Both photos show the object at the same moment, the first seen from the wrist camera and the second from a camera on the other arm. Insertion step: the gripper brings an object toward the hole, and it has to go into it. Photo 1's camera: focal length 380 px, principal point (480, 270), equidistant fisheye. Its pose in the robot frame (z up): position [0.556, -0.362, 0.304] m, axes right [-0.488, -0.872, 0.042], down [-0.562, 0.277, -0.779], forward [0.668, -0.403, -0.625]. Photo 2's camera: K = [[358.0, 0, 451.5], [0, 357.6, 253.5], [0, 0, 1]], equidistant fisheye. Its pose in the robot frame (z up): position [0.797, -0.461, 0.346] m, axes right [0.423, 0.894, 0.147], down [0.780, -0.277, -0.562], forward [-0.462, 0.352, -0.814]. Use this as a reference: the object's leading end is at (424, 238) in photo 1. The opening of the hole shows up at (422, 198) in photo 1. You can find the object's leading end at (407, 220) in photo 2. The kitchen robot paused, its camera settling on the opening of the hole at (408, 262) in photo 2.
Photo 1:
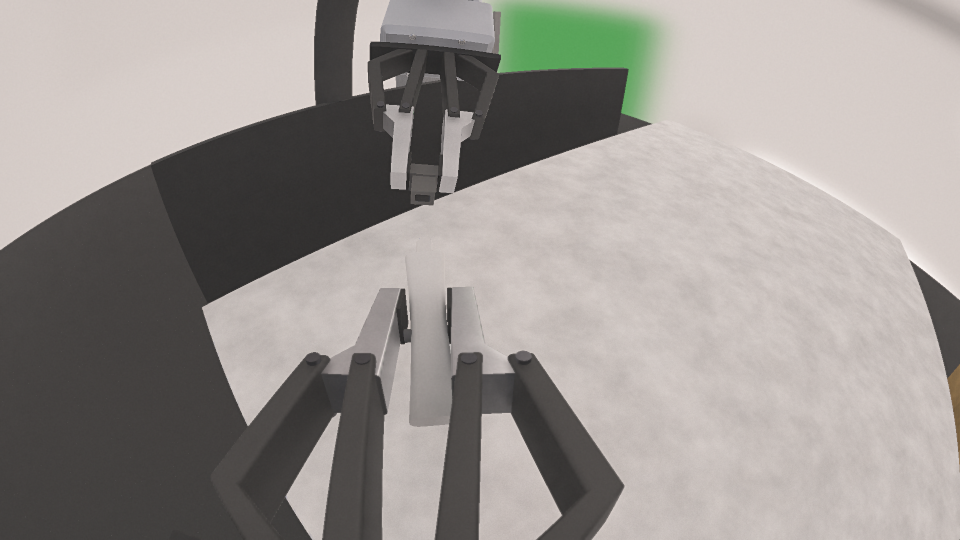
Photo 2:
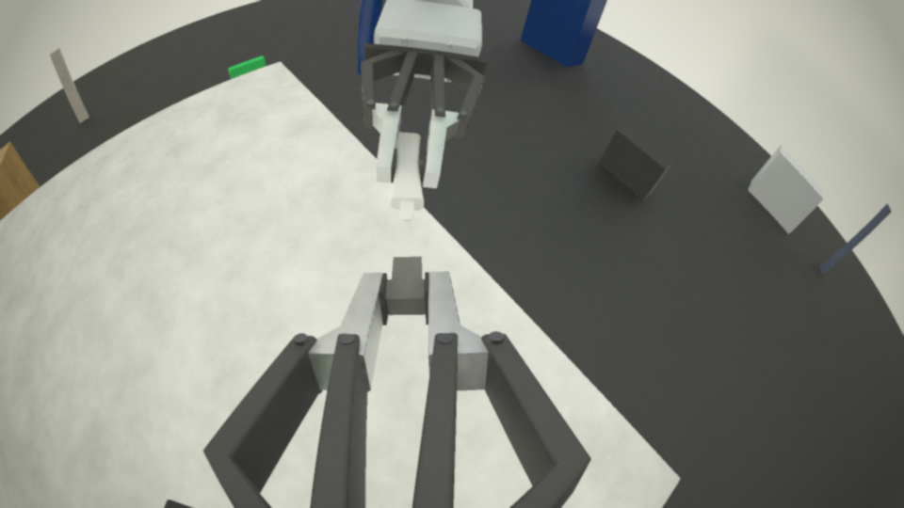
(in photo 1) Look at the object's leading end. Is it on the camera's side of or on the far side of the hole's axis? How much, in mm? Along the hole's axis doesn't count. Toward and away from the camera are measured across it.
Far side, 0.6 mm
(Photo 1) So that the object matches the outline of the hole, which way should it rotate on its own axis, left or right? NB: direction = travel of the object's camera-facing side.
Right
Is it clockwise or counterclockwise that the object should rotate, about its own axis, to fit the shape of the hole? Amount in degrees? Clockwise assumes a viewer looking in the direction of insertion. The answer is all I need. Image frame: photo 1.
Clockwise, 9°
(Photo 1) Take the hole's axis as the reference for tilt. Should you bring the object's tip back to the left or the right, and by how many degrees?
The right, 3°
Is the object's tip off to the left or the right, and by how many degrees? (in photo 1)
The left, 3°
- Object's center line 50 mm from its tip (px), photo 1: (429, 329)
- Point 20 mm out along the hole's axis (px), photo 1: (421, 223)
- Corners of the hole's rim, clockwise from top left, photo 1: (415, 194), (430, 195), (429, 202), (414, 201)
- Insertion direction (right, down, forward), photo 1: [-0.09, -0.74, 0.67]
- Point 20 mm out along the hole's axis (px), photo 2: (409, 231)
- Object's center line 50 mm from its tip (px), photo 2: (407, 166)
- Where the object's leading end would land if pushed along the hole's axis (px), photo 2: (404, 263)
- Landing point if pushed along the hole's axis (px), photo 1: (425, 199)
